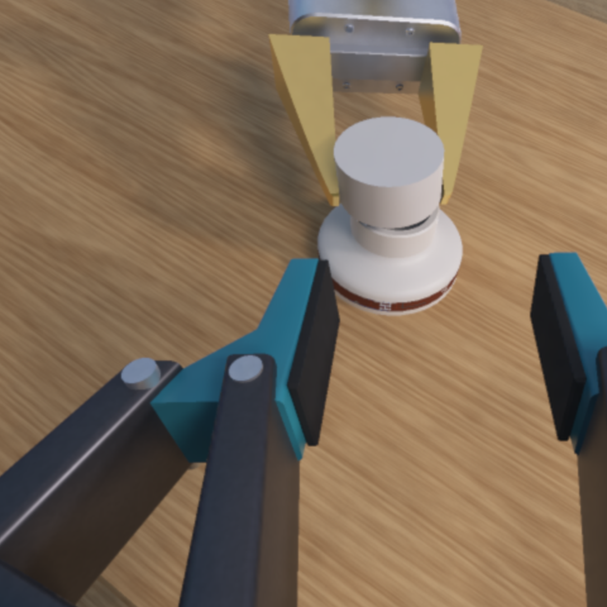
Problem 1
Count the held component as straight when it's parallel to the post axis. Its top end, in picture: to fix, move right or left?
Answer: right
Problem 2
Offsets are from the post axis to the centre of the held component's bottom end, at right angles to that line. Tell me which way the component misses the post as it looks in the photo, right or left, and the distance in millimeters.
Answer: Left, 4 millimeters
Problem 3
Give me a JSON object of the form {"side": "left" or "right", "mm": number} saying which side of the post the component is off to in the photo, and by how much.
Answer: {"side": "left", "mm": 4}
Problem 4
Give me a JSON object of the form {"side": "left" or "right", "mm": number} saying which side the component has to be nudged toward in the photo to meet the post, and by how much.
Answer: {"side": "right", "mm": 4}
